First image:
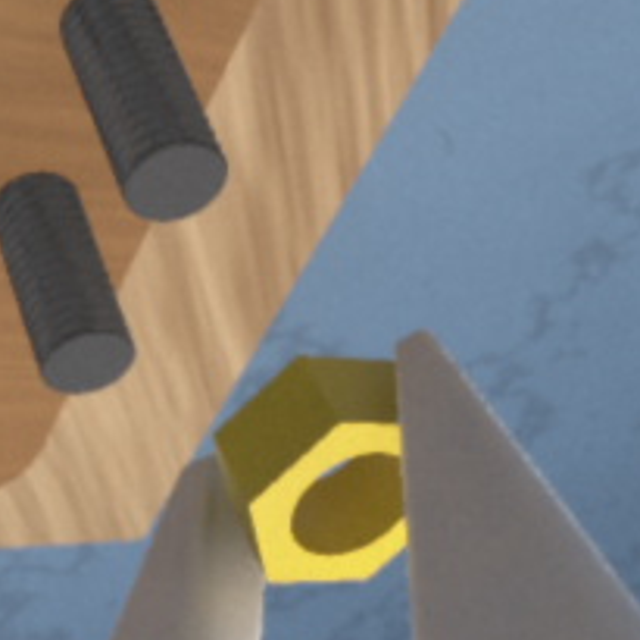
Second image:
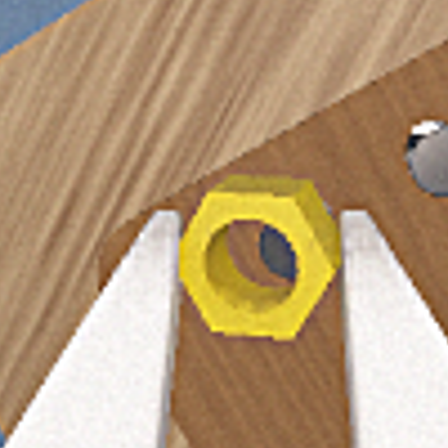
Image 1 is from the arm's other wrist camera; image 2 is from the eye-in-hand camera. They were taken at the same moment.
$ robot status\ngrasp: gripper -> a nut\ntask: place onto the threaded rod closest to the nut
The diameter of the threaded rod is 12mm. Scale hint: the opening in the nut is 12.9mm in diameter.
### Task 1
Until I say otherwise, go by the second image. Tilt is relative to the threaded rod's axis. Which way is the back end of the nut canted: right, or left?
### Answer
It's canted left.
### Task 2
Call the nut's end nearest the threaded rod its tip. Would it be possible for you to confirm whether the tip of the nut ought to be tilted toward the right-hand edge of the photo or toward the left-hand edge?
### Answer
It ought to be tilted toward the left-hand edge.
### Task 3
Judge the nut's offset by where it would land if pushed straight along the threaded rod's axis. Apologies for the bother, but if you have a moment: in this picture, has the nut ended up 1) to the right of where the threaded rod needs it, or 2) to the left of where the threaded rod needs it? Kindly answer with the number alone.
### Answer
2
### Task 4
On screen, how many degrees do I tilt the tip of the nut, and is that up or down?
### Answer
8°, down
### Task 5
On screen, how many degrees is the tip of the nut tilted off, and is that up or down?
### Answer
8°, up
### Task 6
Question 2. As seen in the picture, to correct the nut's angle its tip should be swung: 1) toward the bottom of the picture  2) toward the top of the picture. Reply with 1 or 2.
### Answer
1
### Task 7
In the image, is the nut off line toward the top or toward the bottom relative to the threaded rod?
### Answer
Toward the top
